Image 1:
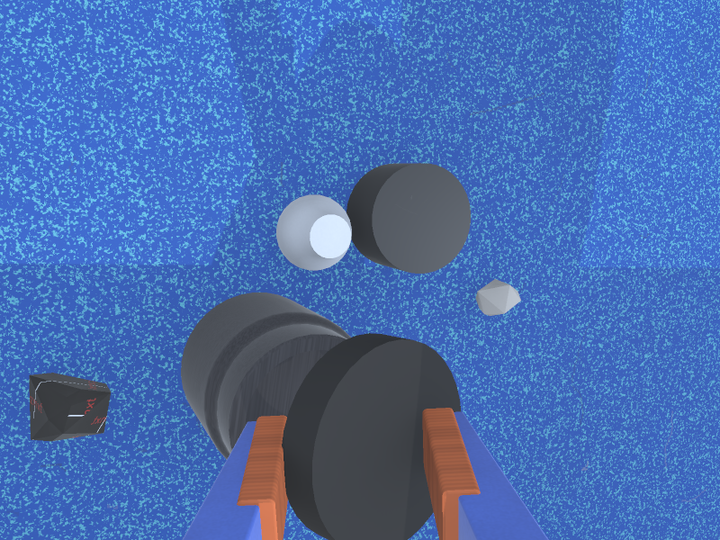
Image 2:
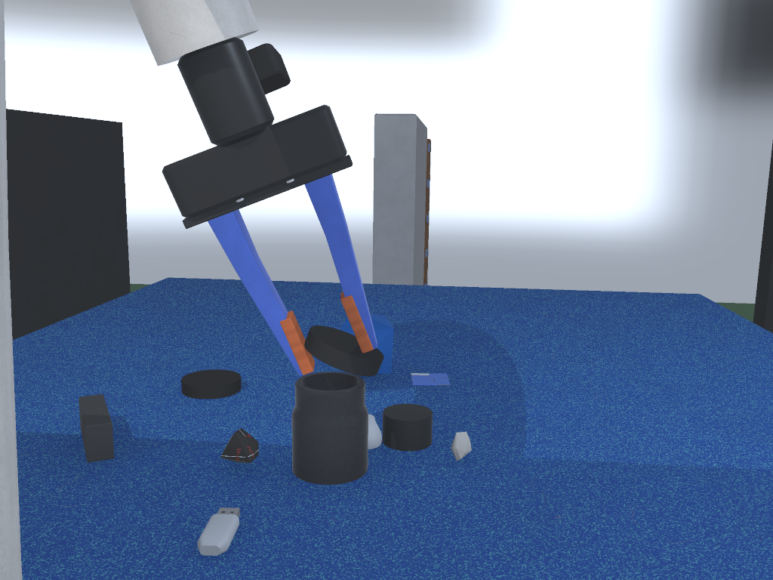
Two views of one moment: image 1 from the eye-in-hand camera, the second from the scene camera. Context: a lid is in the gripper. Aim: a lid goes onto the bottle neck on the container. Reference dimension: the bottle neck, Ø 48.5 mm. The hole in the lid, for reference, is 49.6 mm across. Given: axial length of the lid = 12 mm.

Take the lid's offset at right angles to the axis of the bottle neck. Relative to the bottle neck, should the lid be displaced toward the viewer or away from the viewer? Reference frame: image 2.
Away from the viewer
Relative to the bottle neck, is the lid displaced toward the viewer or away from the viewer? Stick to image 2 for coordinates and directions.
Toward the viewer
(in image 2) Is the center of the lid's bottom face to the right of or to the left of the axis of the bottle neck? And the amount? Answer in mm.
Right, 7.3 mm
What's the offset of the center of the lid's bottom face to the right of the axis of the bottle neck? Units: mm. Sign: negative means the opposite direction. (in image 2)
7.3
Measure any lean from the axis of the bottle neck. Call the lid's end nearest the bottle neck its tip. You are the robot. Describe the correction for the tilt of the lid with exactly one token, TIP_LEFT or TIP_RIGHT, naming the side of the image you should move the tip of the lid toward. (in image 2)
TIP_RIGHT
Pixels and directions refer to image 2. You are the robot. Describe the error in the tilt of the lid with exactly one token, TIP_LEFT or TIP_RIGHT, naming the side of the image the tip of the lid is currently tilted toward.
TIP_LEFT
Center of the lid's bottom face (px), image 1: (361,435)
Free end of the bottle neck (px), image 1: (314,419)
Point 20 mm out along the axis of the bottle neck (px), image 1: (339,442)
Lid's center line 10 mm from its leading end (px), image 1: (388,444)
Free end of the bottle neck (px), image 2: (330,381)
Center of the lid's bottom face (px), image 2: (340,358)
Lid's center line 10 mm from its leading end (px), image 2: (346,345)
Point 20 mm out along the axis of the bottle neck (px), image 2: (330,353)
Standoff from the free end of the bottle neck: 17.0 mm
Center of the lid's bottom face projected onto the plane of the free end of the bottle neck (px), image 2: (340,381)
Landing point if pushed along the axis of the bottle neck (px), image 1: (338,416)
